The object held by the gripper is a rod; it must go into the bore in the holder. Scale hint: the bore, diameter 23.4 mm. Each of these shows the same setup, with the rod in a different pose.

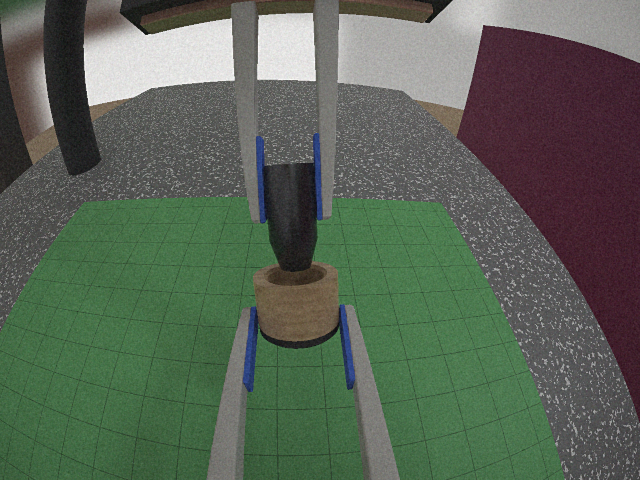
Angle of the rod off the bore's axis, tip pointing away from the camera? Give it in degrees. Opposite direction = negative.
0
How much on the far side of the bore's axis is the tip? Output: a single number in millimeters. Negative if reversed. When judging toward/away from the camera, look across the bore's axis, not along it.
7
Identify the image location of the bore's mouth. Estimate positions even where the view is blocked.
(295, 273)
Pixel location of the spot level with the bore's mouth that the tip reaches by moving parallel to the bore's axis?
(295, 267)

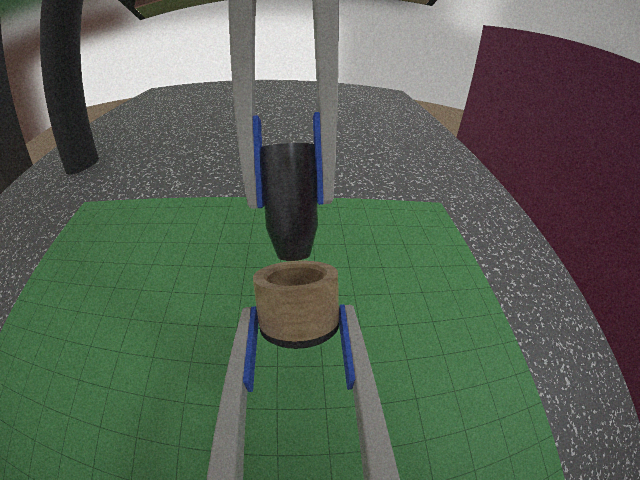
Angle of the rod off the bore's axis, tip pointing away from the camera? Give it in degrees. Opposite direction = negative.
0
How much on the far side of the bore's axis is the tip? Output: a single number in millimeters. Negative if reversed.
0
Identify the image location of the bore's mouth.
(295, 273)
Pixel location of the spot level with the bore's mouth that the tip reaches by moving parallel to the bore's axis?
(295, 273)

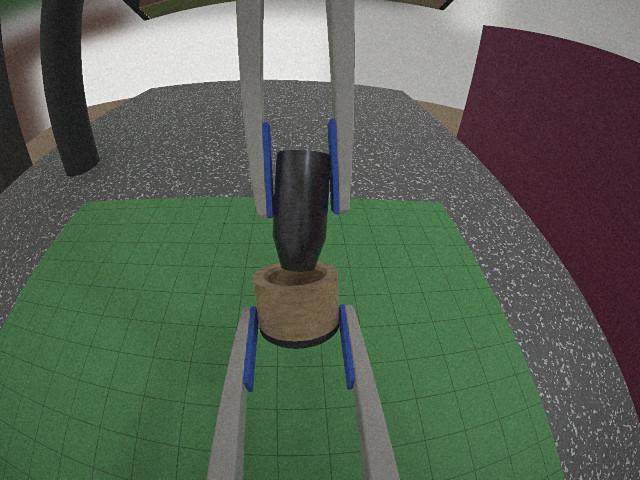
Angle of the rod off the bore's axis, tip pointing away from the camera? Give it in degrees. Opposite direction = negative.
-5
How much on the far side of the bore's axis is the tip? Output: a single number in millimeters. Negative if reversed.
-5
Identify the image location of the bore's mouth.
(295, 273)
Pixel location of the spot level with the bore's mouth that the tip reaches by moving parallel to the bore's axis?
(298, 277)

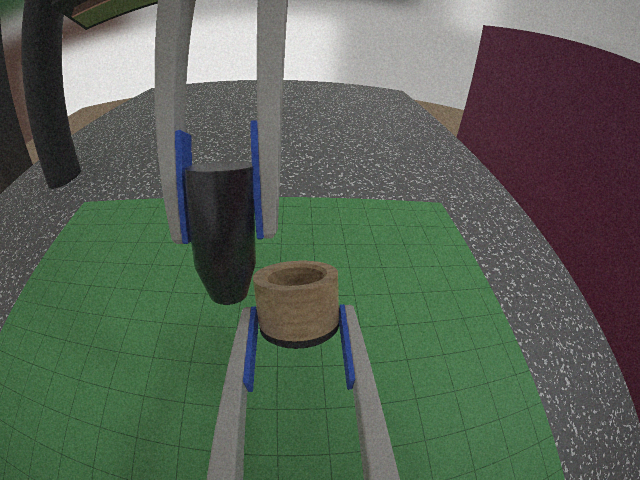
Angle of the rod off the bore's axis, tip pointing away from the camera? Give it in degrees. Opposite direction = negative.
10
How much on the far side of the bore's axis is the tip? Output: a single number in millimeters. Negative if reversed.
-17
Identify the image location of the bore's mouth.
(295, 273)
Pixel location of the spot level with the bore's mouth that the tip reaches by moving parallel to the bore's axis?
(229, 297)

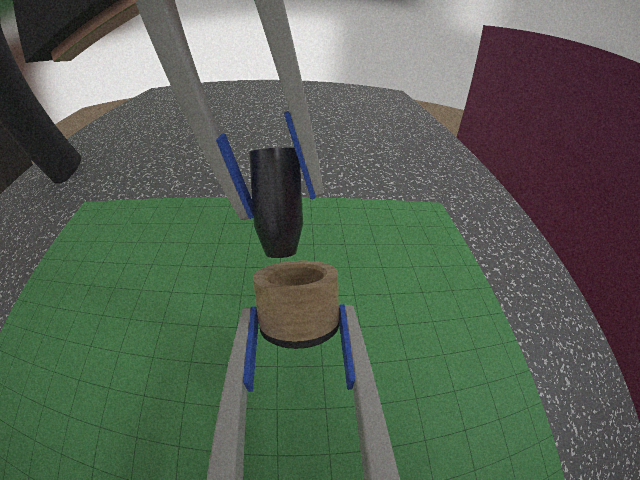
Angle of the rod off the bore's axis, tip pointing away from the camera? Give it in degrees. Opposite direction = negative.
0
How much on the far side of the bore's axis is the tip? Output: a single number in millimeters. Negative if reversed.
7
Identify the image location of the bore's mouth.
(295, 273)
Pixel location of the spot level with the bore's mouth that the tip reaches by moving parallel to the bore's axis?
(282, 268)

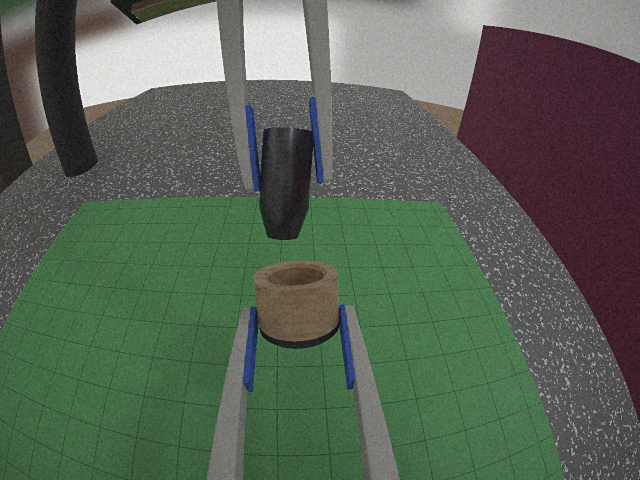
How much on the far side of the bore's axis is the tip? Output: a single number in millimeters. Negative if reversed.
7
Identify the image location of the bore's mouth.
(295, 273)
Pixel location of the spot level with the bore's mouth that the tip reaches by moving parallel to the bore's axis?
(285, 269)

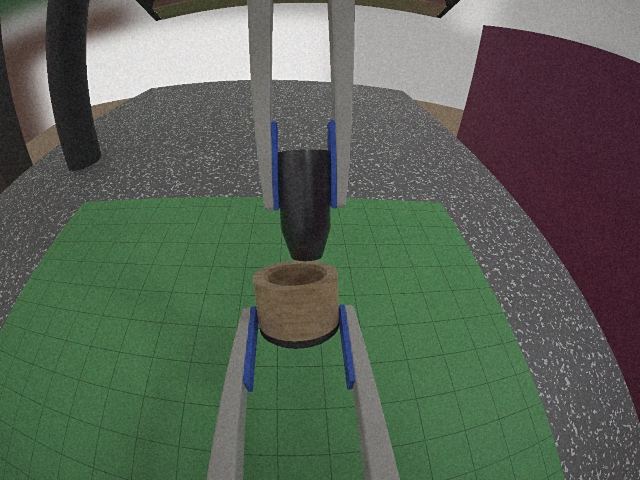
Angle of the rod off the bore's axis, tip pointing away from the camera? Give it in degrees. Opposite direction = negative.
0
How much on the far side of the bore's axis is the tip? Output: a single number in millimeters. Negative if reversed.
5
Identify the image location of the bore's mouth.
(295, 273)
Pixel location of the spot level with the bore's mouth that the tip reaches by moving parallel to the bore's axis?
(307, 268)
